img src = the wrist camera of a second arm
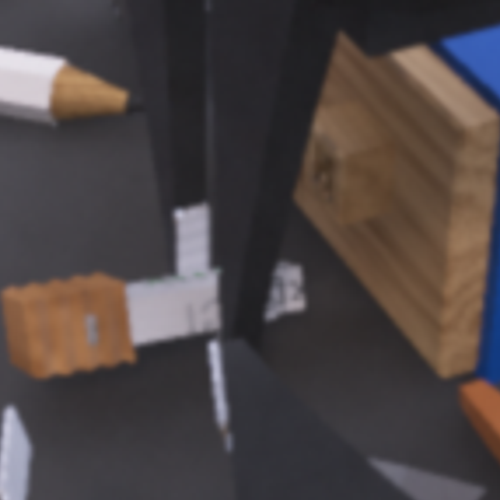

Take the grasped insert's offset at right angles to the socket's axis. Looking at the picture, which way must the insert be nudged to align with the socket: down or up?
Up
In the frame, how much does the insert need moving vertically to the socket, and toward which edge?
13.9 mm, toward the top edge
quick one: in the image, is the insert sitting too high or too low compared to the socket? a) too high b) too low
b
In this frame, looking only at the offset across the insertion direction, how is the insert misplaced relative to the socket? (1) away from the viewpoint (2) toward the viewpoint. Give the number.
1
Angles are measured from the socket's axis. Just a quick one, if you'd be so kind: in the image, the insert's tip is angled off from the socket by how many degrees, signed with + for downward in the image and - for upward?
+5°
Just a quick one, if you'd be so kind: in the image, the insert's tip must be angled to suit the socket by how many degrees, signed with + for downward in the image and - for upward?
-5°
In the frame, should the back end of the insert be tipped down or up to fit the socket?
down
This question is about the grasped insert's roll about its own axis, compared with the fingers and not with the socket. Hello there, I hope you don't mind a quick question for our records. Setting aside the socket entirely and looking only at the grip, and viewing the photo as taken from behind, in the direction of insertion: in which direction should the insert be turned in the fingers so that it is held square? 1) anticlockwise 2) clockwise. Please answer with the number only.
2
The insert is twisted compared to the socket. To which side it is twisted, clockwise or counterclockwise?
Counterclockwise
